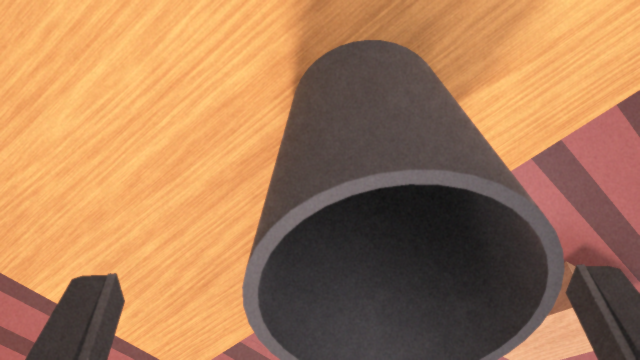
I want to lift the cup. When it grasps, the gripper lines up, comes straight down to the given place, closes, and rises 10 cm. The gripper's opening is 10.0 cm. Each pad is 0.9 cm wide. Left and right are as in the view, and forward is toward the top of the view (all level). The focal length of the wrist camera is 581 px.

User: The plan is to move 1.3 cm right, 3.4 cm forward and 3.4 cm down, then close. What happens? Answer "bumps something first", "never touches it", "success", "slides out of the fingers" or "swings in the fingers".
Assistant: slides out of the fingers

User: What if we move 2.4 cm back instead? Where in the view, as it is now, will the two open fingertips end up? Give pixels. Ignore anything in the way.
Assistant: [142, 353] and [544, 344]

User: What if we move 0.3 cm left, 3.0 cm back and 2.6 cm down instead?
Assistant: [154, 289] and [499, 282]
